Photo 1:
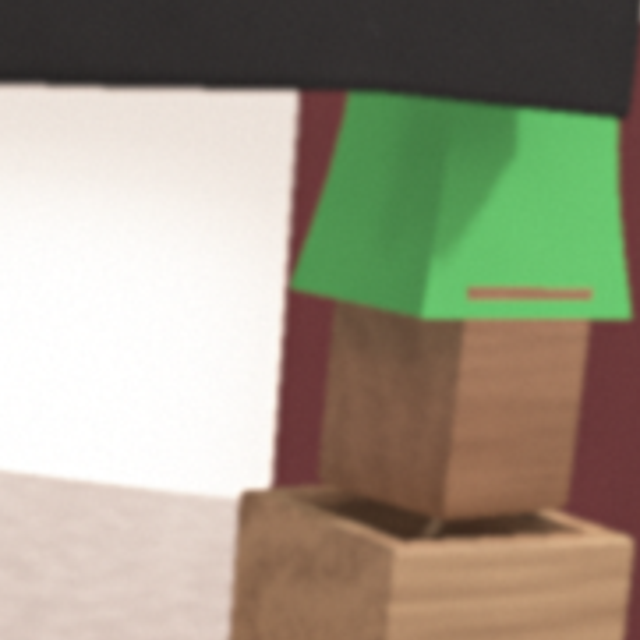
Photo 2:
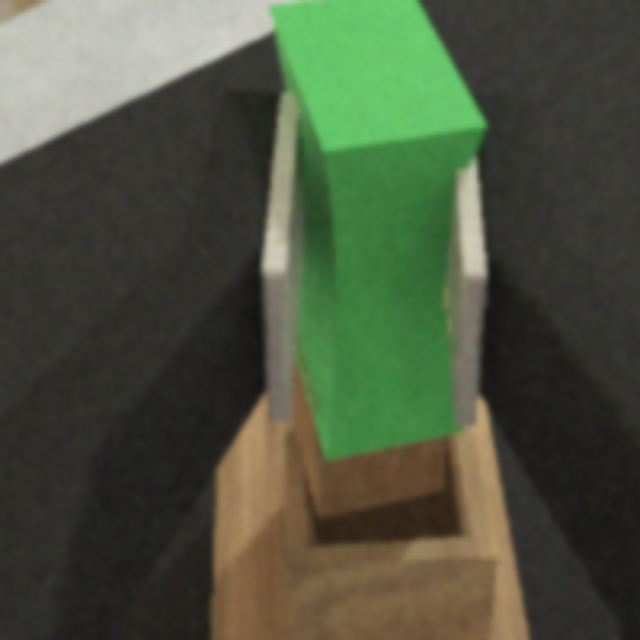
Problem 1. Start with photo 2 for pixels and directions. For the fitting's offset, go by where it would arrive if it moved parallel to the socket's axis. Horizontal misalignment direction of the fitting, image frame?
left
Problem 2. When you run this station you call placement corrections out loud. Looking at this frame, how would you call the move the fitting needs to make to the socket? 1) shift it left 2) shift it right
2
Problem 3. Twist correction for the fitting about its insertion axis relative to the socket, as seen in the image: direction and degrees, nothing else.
clockwise 11°
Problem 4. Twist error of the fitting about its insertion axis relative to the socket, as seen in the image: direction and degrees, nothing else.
counterclockwise 11°
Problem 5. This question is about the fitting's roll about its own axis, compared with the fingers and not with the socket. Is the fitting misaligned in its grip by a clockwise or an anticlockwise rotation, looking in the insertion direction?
Anticlockwise
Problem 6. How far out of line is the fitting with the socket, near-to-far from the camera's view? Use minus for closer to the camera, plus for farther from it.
+2.3 mm
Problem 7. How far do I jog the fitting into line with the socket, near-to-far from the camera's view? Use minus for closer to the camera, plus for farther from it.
-2.3 mm
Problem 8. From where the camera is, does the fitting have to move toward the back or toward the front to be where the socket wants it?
front
